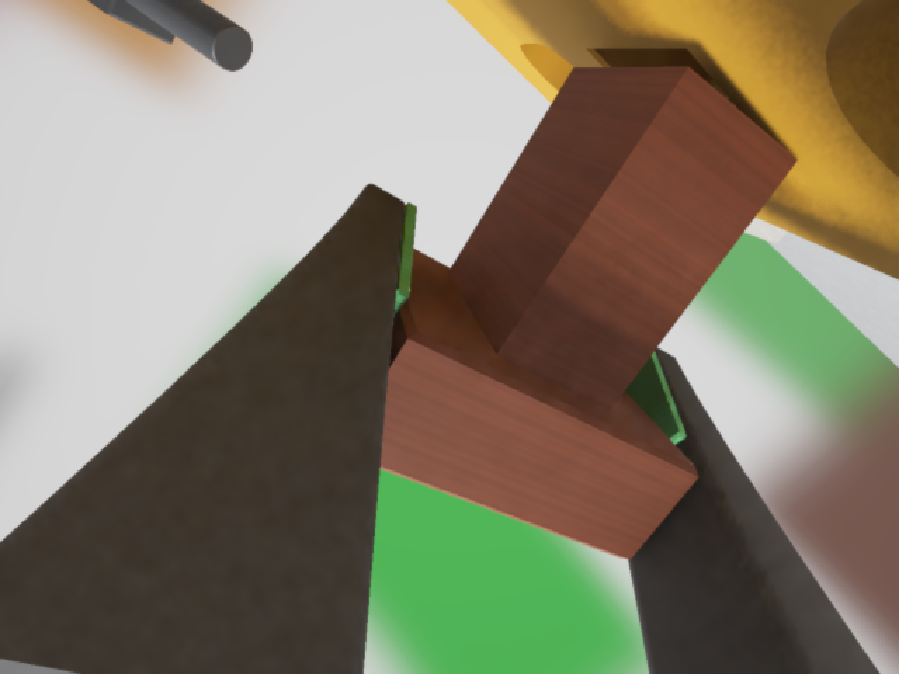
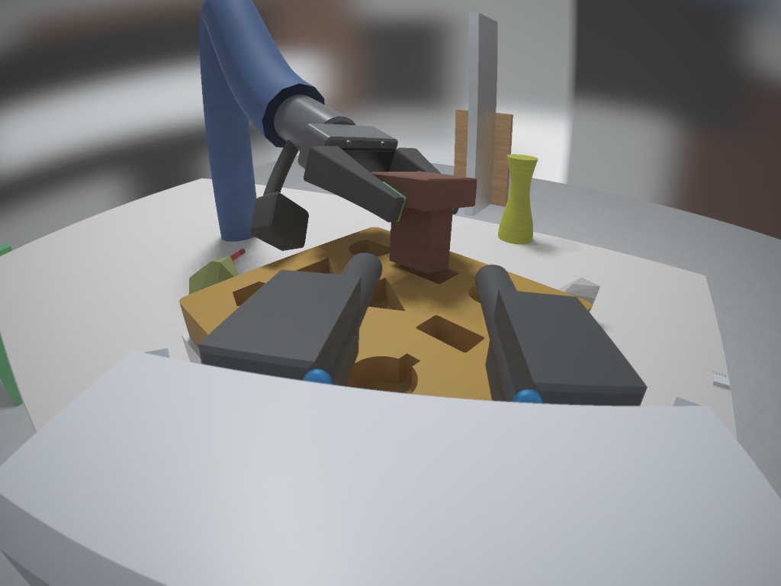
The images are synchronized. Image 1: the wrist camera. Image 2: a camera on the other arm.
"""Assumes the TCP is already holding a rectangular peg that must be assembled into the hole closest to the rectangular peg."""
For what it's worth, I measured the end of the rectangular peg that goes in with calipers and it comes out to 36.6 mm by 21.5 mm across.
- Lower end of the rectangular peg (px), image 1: (670, 107)
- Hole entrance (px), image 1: (673, 100)
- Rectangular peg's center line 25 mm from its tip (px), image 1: (578, 244)
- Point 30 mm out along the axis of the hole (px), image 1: (550, 238)
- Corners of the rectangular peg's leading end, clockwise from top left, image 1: (573, 67), (688, 66), (798, 160), (658, 133)
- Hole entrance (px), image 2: (428, 269)
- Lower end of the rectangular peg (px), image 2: (418, 264)
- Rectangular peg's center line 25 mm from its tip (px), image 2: (420, 229)
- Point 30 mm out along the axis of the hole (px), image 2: (429, 229)
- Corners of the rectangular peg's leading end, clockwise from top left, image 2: (389, 260), (410, 256), (448, 268), (427, 273)
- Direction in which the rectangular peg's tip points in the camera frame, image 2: [-0.04, 0.94, 0.35]
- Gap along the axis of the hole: 2.8 mm
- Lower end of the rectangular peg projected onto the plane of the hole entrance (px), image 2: (418, 267)
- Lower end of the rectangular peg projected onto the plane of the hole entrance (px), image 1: (683, 92)

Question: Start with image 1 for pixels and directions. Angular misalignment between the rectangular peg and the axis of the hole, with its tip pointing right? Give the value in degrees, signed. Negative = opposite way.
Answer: -9

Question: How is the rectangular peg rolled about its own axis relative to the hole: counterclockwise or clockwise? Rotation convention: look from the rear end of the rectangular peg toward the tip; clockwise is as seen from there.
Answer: Clockwise

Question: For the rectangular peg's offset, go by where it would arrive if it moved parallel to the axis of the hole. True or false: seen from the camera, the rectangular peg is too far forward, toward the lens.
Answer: True

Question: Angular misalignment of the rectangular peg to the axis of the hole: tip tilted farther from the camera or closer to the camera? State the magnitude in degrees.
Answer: 0 deg
